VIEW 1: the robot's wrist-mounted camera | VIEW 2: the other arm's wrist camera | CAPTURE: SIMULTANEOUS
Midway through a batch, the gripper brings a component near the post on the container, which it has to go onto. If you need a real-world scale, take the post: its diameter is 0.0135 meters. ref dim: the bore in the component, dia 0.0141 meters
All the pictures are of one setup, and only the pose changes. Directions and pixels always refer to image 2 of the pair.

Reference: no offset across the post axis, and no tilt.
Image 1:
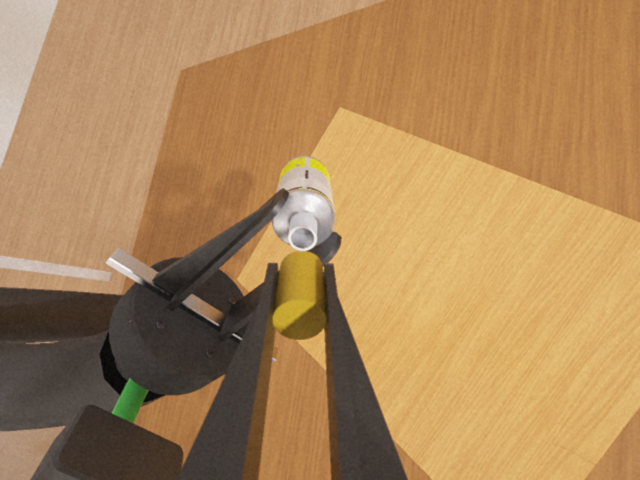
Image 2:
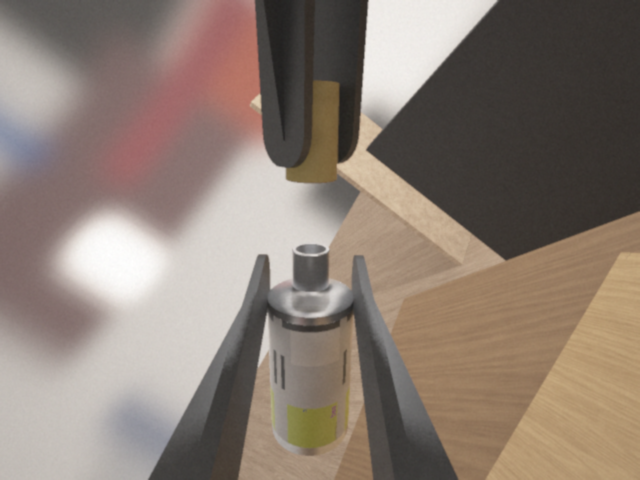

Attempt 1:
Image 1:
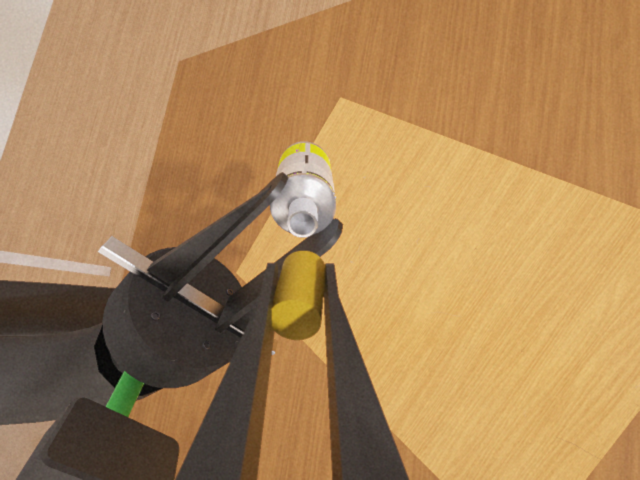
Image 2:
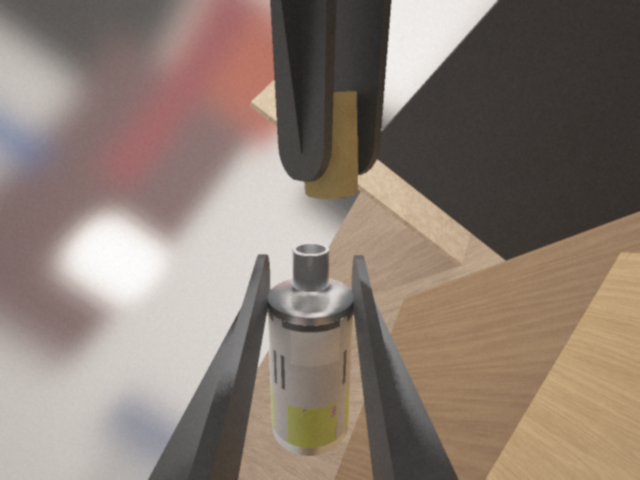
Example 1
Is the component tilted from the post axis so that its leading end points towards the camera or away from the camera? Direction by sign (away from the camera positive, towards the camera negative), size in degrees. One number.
3

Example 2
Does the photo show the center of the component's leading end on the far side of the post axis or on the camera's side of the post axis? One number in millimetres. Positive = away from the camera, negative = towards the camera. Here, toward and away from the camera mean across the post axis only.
-5.5

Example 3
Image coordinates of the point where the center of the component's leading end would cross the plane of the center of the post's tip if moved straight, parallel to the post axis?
(330, 254)

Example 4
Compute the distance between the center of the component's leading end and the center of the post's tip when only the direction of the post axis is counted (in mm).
21.7

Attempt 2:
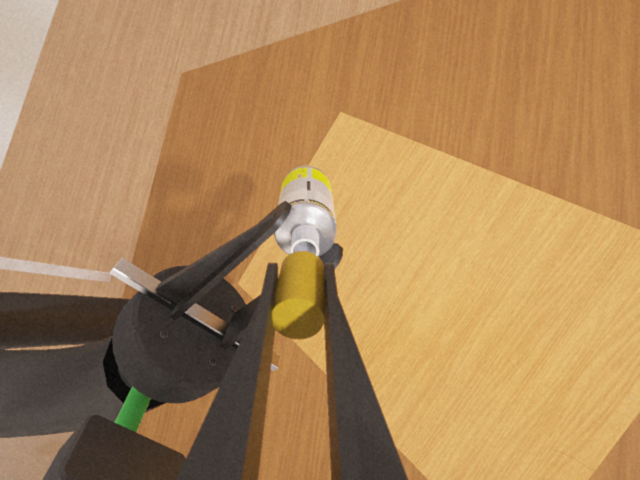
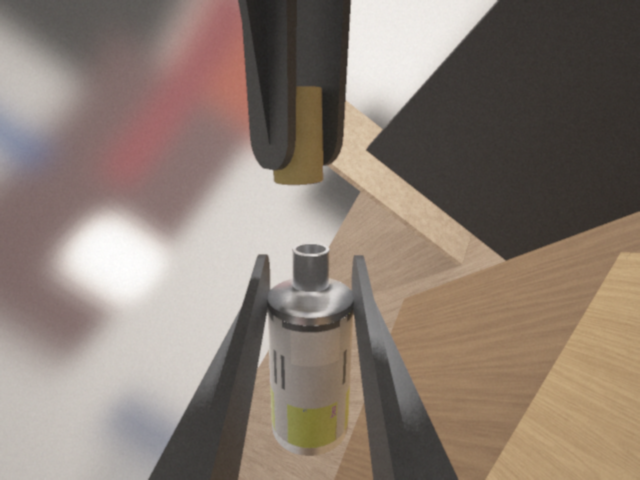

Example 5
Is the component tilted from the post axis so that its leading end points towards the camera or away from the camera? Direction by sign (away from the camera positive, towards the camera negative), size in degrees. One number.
1

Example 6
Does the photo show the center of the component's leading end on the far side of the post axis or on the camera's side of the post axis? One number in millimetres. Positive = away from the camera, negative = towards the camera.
4.2

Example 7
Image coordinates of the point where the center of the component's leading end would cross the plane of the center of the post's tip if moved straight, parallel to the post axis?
(299, 244)

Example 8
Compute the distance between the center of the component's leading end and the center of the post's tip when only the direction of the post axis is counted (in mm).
23.7

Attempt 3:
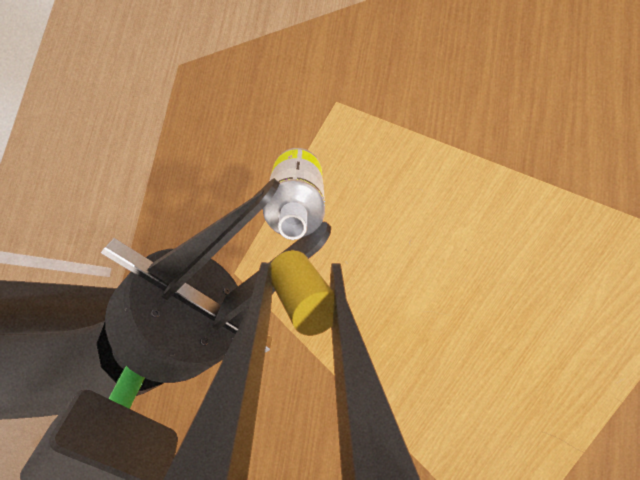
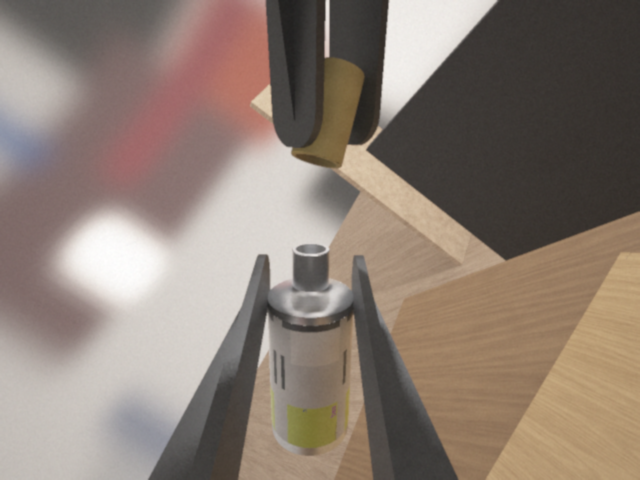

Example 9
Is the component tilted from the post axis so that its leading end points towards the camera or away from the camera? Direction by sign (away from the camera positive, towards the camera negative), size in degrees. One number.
-17

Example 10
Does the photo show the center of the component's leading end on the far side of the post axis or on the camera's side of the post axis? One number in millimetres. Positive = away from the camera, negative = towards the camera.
-1.9

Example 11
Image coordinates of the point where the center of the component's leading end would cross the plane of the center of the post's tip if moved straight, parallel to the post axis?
(315, 250)

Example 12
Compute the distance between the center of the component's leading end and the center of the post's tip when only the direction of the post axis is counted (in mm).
31.3

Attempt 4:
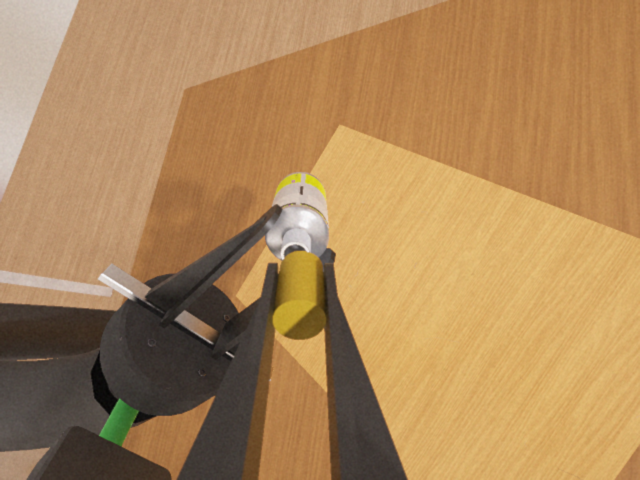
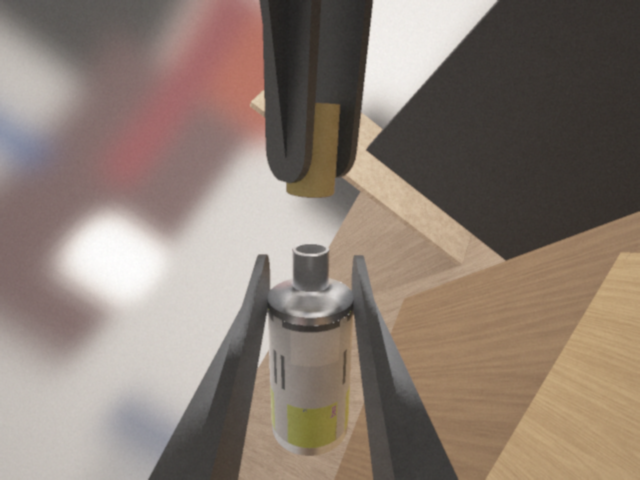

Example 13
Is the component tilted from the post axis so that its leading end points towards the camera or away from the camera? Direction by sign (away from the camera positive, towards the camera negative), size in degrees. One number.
2

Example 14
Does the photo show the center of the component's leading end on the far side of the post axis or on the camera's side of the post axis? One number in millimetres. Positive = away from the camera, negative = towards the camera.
5.6

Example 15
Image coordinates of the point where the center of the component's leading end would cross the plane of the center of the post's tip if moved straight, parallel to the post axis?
(309, 243)

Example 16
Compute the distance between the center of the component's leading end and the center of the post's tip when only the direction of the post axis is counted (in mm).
19.3

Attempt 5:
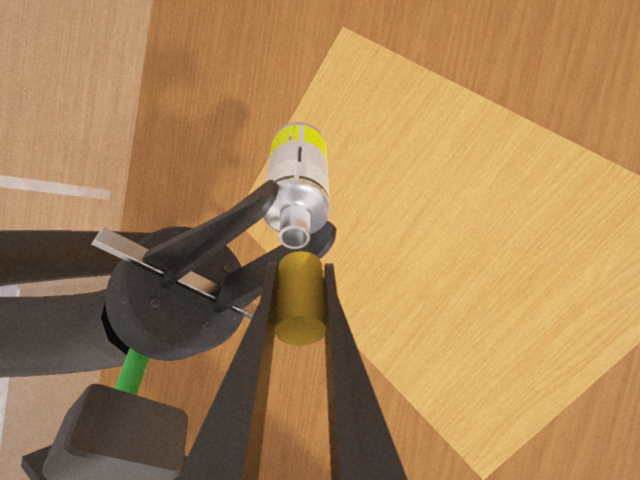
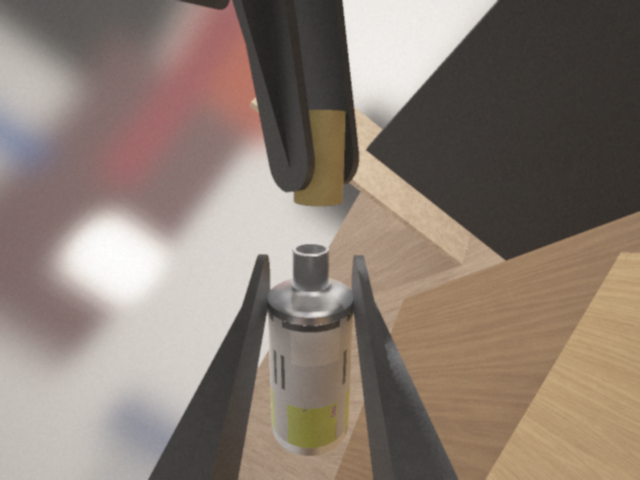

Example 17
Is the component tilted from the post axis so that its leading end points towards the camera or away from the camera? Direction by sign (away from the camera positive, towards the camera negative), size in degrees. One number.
-2

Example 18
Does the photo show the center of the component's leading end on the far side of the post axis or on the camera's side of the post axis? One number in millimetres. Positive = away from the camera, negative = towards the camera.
2.1

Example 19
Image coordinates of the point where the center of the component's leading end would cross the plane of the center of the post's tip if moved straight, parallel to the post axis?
(317, 246)

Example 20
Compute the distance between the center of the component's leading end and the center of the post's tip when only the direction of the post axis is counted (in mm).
16.7
